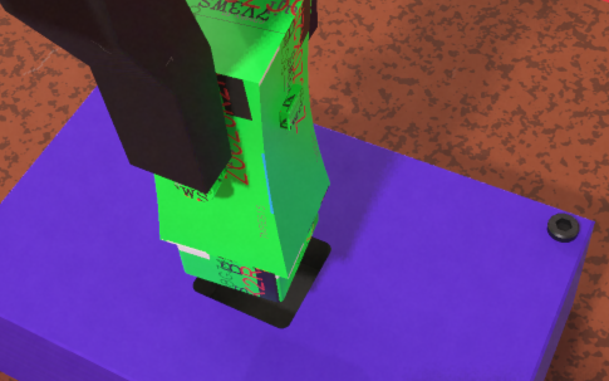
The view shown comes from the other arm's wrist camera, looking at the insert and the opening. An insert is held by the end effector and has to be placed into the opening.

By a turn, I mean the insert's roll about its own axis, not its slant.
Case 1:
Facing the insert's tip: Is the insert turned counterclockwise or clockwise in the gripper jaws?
clockwise
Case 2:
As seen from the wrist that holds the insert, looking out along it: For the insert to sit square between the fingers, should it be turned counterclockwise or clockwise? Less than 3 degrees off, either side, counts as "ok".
clockwise
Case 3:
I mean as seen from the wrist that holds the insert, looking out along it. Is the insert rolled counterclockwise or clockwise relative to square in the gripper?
counterclockwise
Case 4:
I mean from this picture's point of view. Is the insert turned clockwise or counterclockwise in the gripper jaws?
counterclockwise
